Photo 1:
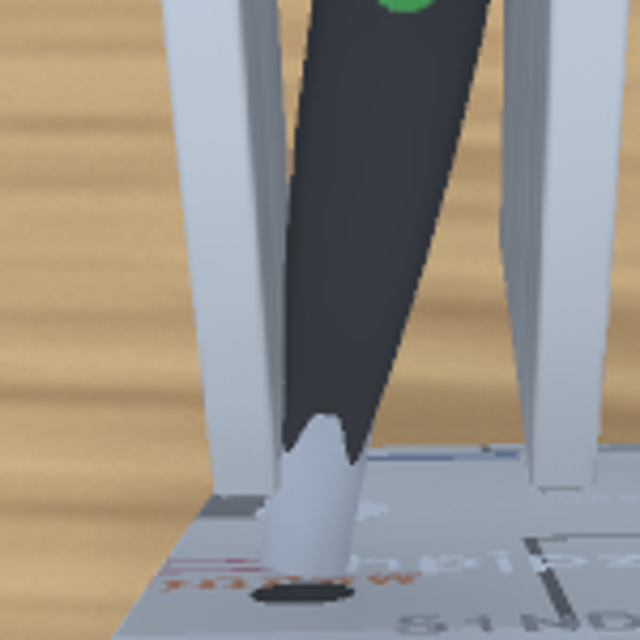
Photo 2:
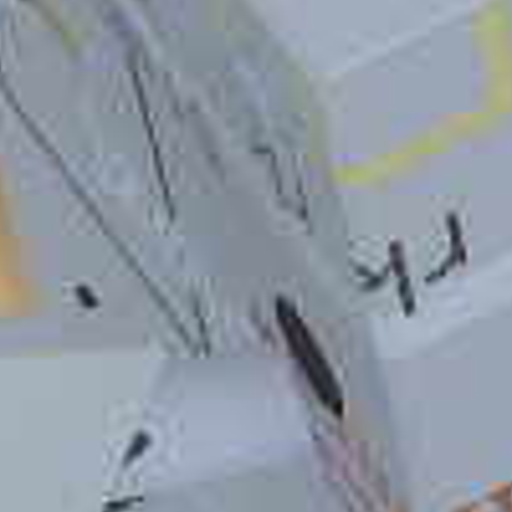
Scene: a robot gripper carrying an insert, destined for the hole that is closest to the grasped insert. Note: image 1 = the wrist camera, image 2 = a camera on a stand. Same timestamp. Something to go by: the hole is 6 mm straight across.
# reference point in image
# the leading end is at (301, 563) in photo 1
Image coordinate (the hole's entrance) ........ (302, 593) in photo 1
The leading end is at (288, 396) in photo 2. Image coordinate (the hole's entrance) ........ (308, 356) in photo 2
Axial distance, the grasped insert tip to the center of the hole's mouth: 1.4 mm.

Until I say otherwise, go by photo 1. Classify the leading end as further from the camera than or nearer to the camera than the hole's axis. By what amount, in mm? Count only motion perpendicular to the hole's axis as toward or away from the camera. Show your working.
Photo 1: leading end at (301, 563), hole at (302, 593)
Photo 2: leading end at (288, 396), hole at (308, 356)
Let g be the gap along the axis, d the offset away from photo 1's camera, and s the offset to the right in photo 1
s ≈ 0.0 mm
In photo 1 it looks 1.7 mm out along the axis: 0.98 g + 0.2 d = 1.7
In photo 2 it looks 1.1 mm across the axis (down is positive): 0.66 d - 0.75 s = 1.1
Solving: g = 1.4 mm, d = 1.7 mm
So: further, 1.7 mm
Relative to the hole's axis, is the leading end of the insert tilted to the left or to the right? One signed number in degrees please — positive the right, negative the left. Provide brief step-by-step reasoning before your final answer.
Leading end at (301, 563)
30 mm back along its center line: (395, 33)
If it were straight, that would be at (285, 30)
The difference has a component of 107.5 px to the right
At about 18.56 px/mm, that's 107.5 / 18.56 = 5.8 mm
Its back end leans asin(5.8 / 30) = 11° that way, so its leading end points to the left
So: -11
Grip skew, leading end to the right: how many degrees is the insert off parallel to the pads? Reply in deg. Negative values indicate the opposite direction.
-11
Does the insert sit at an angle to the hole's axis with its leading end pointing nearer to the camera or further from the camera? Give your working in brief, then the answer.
If it were straight, the insert would be seen about 79° from end-on
It's seen about 73° from end-on
Its back end leans 79 - 73 = 6° nearer to the camera, so its leading end points further from the camera
So: further
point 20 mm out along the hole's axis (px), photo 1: (290, 232)
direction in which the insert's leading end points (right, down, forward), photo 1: [-0.17, 0.92, 0.35]
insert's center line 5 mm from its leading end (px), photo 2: (176, 425)
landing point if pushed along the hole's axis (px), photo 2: (315, 381)
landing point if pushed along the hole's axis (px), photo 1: (302, 587)
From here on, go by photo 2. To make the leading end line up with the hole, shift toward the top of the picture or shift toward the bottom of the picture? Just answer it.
up
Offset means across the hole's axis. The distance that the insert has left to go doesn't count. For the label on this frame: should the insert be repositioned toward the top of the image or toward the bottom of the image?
Top
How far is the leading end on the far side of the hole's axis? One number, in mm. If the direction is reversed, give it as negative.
1.3
